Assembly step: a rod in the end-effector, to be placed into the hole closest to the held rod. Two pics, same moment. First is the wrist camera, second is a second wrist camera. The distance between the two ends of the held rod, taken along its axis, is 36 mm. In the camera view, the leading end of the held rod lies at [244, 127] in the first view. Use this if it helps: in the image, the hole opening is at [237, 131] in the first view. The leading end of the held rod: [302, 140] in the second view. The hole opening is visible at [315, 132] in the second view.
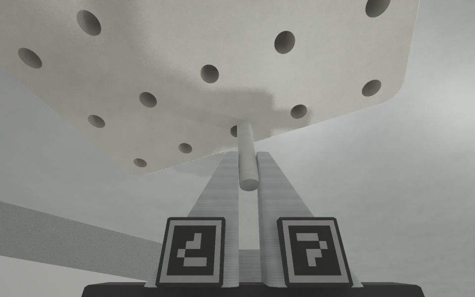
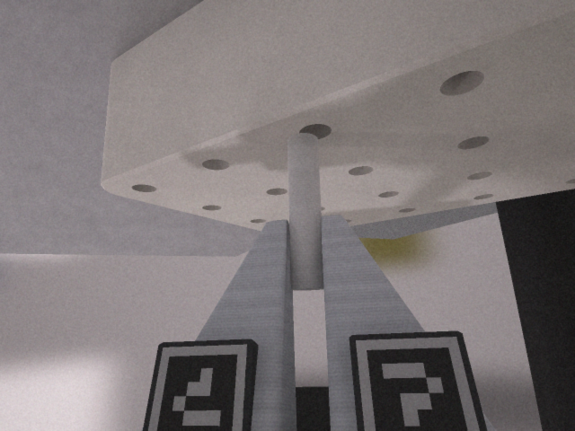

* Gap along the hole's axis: 0 mm
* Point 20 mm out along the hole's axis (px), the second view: [321, 212]
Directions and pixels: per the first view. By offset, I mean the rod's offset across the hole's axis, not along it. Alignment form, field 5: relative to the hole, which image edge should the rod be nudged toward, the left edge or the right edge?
Left edge
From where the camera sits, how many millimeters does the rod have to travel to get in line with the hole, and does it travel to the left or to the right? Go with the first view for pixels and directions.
4 mm, to the left
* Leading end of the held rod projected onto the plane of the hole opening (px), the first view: [244, 127]
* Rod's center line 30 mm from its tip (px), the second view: [306, 260]
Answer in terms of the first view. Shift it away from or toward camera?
Away
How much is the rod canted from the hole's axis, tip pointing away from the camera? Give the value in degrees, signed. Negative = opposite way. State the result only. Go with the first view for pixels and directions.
-1
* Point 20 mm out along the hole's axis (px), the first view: [237, 158]
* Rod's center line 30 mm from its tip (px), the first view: [248, 172]
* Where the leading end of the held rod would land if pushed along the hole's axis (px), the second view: [302, 139]
